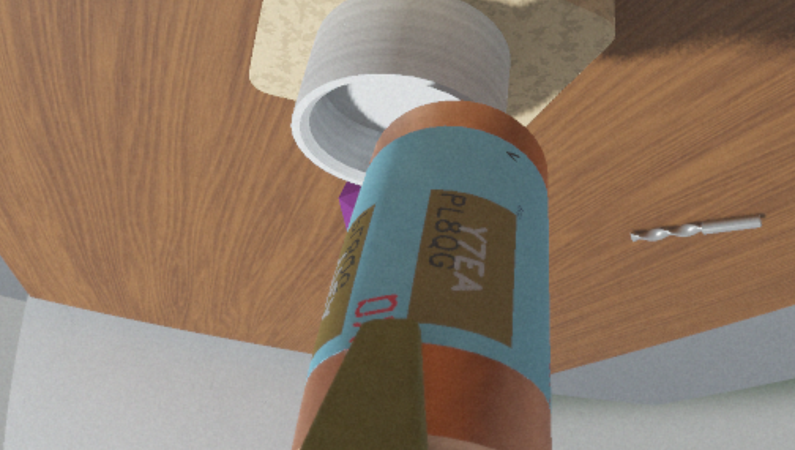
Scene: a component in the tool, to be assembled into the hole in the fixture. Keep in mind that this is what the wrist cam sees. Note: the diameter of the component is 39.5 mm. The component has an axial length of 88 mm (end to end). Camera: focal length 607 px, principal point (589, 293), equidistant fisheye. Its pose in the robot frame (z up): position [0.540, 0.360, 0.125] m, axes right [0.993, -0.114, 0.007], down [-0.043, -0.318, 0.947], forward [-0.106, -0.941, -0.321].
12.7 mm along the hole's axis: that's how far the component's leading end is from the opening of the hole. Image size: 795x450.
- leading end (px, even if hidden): (459, 170)
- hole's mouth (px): (396, 142)
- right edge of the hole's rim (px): (486, 152)
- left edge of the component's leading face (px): (382, 158)
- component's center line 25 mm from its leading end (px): (447, 250)
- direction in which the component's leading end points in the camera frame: [-0.05, -0.76, 0.64]
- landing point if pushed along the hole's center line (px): (464, 123)
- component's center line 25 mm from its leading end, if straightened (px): (450, 275)
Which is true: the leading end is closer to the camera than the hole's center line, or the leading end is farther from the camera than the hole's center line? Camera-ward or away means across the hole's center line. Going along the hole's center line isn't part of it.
closer
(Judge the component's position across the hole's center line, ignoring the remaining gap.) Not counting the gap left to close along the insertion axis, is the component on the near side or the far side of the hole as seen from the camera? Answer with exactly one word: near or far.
near
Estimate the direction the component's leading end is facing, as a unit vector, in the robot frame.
[-0.09, -0.36, -0.93]
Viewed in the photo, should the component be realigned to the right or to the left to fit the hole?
Left
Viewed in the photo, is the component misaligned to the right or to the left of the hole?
Right
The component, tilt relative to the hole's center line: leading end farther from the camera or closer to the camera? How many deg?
21.3° farther
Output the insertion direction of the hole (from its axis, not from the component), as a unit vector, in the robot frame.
[0.00, 0.00, -1.00]
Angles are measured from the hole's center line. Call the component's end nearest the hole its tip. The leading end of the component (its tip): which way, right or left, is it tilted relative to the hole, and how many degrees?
Right, 3.8°
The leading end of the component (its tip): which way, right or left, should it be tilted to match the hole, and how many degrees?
Left, 3.8°
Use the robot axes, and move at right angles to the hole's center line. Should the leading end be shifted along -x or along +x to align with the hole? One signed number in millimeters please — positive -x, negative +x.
+19
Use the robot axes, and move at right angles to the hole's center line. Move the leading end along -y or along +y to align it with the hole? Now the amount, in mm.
4 mm -y
